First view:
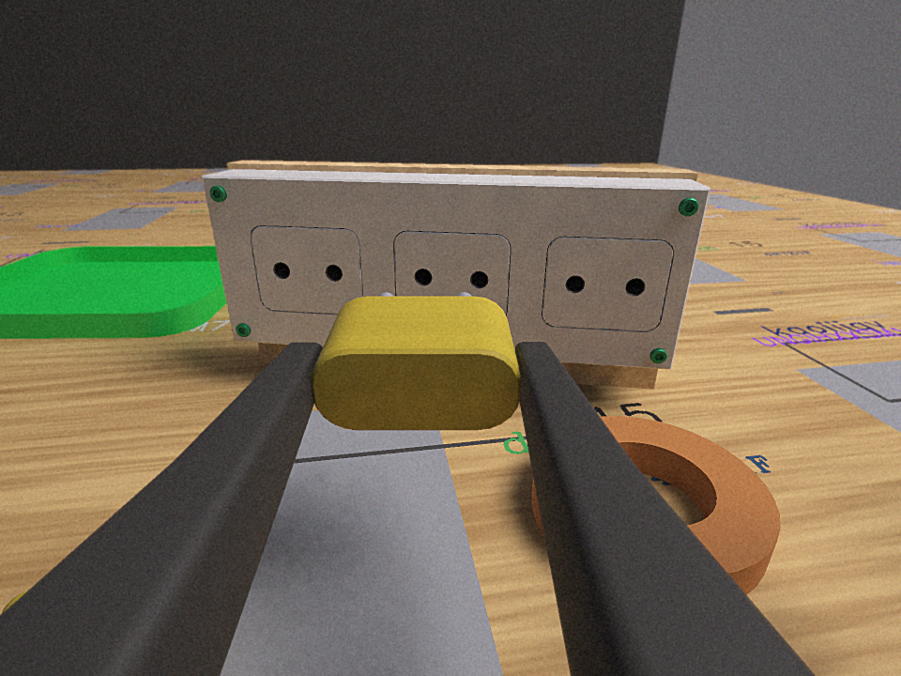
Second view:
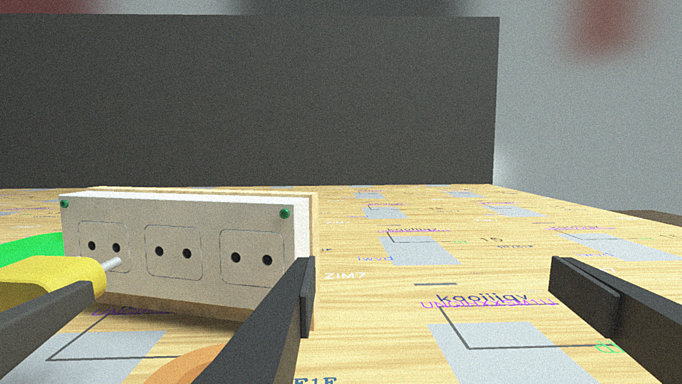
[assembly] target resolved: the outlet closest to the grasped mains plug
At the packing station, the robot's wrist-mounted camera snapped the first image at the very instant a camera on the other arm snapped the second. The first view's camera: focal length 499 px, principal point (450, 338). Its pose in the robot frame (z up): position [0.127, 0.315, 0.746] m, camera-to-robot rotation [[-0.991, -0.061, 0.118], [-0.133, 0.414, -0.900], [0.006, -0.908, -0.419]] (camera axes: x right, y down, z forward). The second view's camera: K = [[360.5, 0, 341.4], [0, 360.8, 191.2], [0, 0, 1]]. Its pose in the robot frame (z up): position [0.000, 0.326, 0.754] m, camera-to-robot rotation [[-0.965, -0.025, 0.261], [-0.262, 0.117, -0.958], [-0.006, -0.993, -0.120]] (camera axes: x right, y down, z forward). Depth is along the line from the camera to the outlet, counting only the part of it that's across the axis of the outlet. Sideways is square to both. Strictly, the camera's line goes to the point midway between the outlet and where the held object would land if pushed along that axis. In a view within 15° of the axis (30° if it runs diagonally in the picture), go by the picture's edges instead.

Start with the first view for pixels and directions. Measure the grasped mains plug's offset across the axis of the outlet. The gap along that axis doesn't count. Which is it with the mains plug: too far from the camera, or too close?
Too close to the camera, 8.4 mm.
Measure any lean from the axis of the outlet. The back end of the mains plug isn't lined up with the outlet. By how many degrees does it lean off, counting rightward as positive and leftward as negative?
+9°
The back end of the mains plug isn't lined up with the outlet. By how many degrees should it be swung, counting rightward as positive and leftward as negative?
-9°
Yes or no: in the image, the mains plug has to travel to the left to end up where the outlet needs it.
No
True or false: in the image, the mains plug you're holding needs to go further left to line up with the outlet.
False
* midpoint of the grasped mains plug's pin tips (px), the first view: (425, 299)
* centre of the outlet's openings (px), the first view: (451, 278)
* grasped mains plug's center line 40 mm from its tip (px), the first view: (416, 393)
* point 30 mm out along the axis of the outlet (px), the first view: (437, 311)
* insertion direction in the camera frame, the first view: [0.13, -0.41, 0.90]
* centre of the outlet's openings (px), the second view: (172, 252)
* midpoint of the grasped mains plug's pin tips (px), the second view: (98, 260)
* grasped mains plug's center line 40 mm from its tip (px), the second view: (8, 303)
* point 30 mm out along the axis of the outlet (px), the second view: (130, 269)
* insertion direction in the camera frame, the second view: [0.26, -0.12, 0.96]
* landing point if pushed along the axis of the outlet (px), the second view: (171, 236)
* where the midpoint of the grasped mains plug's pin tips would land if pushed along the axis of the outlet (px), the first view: (450, 251)
